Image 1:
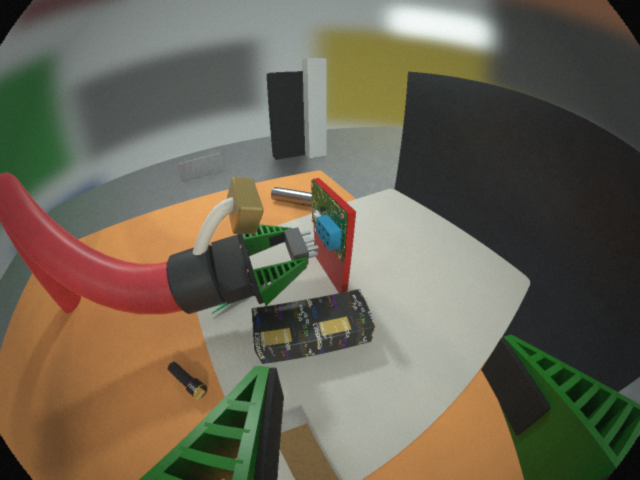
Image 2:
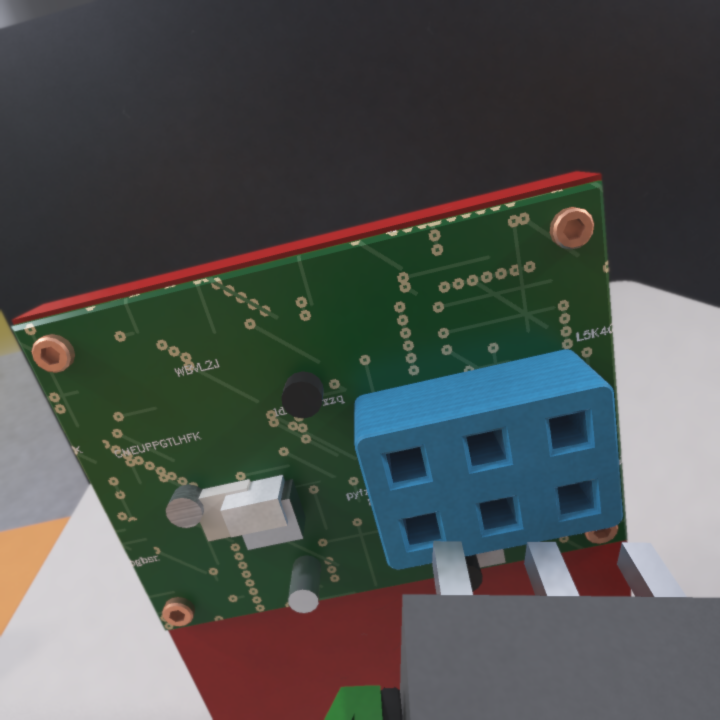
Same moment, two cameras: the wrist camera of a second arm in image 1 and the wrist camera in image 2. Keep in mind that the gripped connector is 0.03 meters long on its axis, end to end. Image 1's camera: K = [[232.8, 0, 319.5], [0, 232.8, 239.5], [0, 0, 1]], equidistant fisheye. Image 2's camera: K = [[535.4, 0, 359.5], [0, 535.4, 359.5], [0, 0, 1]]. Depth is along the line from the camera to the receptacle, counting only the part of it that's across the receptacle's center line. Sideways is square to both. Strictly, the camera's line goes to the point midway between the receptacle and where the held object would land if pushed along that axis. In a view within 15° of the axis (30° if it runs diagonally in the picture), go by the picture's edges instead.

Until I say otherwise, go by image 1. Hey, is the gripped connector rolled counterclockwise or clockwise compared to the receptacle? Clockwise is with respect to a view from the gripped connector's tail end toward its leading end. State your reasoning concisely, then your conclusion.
Across its leading end, its midline runs from (309, 234) to (318, 251)
Matched to the receptacle, that would run from (309, 236) to (318, 250)
So it's rolled about 13° clockwise
Final answer: Clockwise

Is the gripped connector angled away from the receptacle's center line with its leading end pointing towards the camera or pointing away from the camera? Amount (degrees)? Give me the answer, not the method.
3 degrees towards

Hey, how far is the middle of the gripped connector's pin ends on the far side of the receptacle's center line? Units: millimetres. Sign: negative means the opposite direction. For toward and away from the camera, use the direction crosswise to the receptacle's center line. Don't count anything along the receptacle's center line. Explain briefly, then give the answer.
Image 1: leading end at (313, 242), receptacle at (322, 233)
Image 2: leading end at (534, 587), receptacle at (493, 484)
Let g be the gap along the axis, d the offset away from image 1's camera, and s the offset downward in image 1
s ≈ 7.3 mm
In image 1 it looks 12.9 mm out along the axis: 0.94 g + 0.33 d = 12.9
In image 2 it looks -0.4 mm across the axis (right is positive): -0.87 d + 0.5 s = -0.4
Solving: g = 12.1 mm, d = 4.7 mm
Final answer: 4.7

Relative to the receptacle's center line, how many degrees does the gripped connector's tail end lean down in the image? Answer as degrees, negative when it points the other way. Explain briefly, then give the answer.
Leading end at (313, 242)
20 mm back along its center line: (297, 247)
If it were straight, that would be at (297, 247)
The difference has a component of 0.2 px up in the image
At about 0.88 px/mm, that's 0.2 / 0.88 = 0.2 mm
Its tail end leans asin(0.2 / 20) = 1° that way, so its leading end points down in the image
Final answer: -1

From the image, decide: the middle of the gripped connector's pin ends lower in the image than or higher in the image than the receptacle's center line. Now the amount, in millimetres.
7.3 mm lower

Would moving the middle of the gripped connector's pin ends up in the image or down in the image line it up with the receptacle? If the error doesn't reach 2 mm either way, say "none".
Up
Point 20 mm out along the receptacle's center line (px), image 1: (306, 238)
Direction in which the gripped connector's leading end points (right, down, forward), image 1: [0.93, -0.25, 0.27]
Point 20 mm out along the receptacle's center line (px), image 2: (536, 585)
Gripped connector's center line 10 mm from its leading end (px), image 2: (557, 654)
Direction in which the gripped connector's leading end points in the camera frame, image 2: [0.02, -0.39, 0.92]
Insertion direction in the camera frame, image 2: [-0.01, -0.37, 0.93]
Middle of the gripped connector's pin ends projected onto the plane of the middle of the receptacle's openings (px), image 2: (509, 528)
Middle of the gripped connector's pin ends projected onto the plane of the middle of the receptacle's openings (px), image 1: (323, 240)
